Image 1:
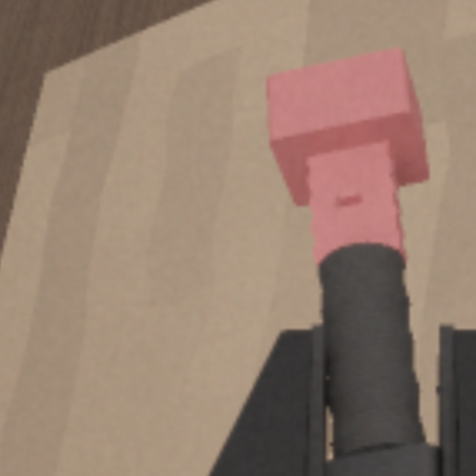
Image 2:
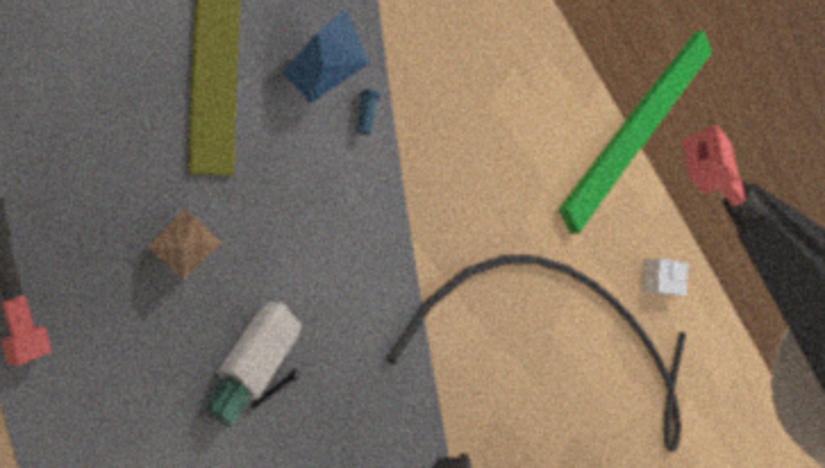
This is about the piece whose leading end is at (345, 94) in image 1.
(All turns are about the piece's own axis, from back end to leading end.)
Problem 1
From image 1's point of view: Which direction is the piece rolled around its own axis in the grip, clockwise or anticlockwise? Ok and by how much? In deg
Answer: 12° anticlockwise
